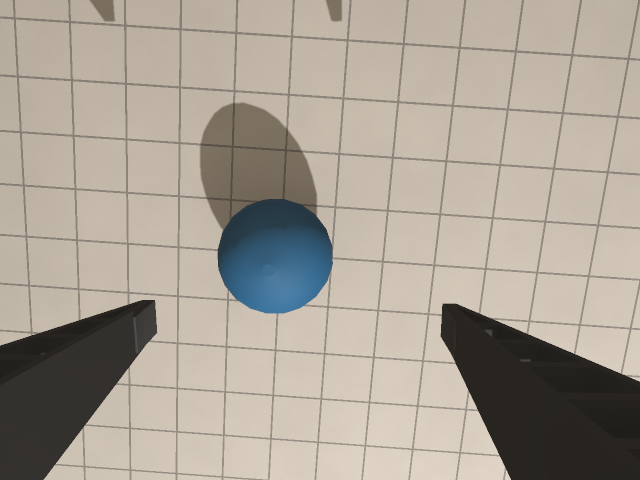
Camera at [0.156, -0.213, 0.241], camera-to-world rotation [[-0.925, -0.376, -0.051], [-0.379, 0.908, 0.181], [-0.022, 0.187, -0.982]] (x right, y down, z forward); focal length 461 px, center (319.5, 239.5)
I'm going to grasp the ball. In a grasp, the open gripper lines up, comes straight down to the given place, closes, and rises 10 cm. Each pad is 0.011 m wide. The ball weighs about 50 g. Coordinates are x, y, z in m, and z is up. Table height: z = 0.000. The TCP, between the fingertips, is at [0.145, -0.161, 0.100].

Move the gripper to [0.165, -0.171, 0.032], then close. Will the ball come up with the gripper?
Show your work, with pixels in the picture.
Open fingertips: [175, 230] and [375, 231]
Their height above the table: 0.032 m
Way in: clear.
The fingers overlap it by 0.021 m from their tips.
Width at the pads: 0.050 m
Once gripped, the pads press on it about 20° from head-on.
Weight: about 50 g
Center of mass: [275, 255], 0.013 m horizontally from the middle of where it's gripped
The pads can hold that.
Answer: Yes
